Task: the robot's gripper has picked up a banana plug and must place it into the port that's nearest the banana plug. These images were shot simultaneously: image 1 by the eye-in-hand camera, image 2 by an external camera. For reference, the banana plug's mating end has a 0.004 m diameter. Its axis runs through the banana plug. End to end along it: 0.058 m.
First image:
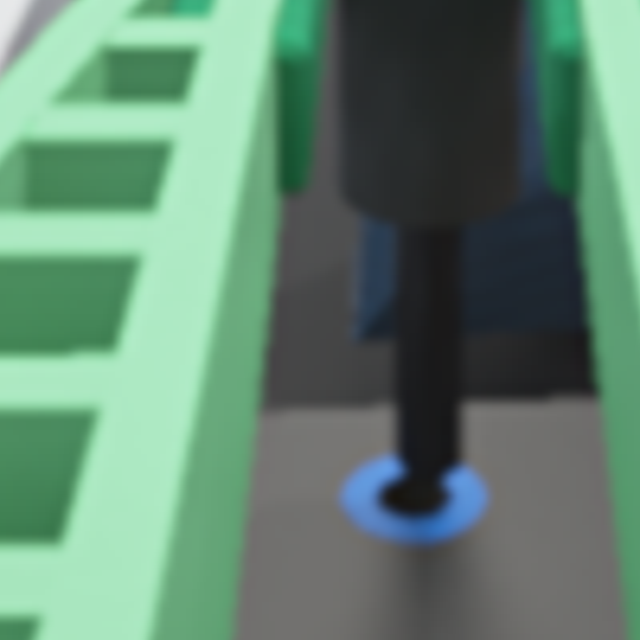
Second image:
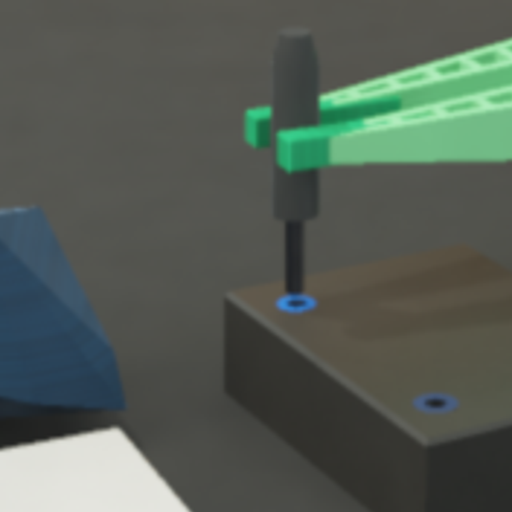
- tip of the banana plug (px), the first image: (429, 468)
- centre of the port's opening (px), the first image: (414, 497)
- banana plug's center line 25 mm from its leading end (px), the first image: (429, 66)
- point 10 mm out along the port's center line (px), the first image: (413, 342)
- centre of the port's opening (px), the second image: (296, 303)
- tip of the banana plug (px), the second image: (294, 293)
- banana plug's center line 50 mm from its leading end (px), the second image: (295, 68)
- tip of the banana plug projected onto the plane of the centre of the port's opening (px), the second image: (294, 302)
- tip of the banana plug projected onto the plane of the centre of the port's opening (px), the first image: (429, 497)

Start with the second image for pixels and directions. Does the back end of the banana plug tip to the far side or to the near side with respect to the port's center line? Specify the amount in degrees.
0°

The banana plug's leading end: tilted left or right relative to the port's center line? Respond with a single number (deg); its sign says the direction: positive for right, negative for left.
0
